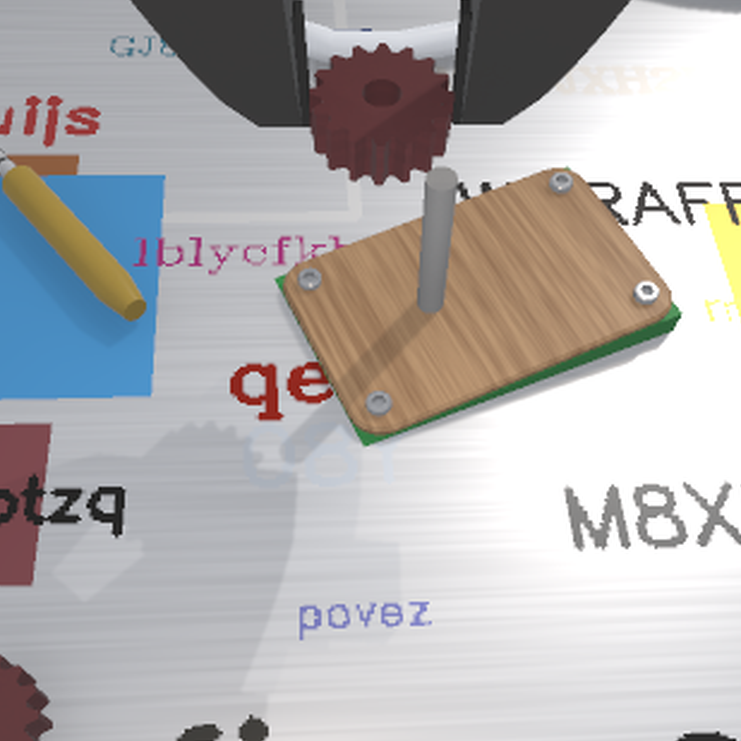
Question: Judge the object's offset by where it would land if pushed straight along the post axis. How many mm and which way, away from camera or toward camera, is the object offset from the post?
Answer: 1 mm away from the camera.
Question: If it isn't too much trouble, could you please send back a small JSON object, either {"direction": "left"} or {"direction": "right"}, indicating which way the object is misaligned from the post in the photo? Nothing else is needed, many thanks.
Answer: {"direction": "left"}
